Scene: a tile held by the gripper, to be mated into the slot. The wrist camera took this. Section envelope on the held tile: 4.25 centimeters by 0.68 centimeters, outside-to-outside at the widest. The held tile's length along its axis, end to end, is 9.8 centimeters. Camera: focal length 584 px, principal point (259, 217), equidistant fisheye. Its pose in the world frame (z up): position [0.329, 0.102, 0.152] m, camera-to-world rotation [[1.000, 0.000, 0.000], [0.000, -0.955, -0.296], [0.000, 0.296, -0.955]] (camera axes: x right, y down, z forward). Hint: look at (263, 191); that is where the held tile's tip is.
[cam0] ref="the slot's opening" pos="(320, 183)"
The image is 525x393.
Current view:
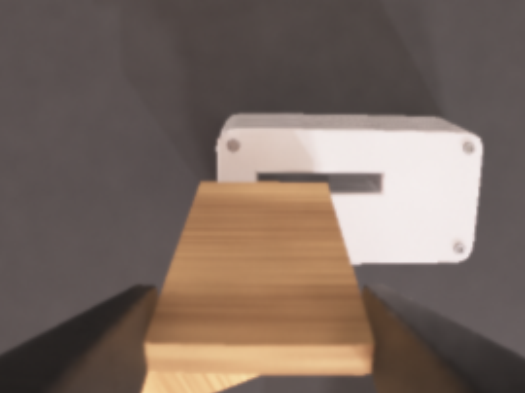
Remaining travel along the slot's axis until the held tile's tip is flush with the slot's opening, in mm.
Can't tell exactly at this size: probably 0 to 7 mm. A closer look would settle it.
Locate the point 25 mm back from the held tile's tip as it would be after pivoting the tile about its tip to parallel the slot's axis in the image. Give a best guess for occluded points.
(264, 213)
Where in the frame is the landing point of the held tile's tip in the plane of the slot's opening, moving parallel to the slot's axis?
(263, 189)
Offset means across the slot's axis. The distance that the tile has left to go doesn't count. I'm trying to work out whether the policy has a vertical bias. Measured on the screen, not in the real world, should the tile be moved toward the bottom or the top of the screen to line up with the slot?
Top
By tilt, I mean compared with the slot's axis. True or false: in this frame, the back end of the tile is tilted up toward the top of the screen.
False
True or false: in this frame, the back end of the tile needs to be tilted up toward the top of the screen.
True
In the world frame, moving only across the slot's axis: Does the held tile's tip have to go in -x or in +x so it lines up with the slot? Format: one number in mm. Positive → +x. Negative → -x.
19.5
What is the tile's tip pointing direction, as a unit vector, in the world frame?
[0.02, 0.07, -1.00]
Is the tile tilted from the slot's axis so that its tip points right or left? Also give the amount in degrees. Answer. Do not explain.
0.9 deg right
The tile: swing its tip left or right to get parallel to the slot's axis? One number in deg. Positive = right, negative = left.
-0.9
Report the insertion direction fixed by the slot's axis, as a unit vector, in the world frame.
[0.00, 0.00, -1.00]
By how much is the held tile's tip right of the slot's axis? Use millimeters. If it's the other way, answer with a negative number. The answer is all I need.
-19.5
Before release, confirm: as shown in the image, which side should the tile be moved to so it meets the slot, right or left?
Right
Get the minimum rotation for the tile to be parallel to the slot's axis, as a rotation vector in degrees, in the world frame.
[-4, 1, 0]
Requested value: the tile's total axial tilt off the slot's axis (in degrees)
3.9
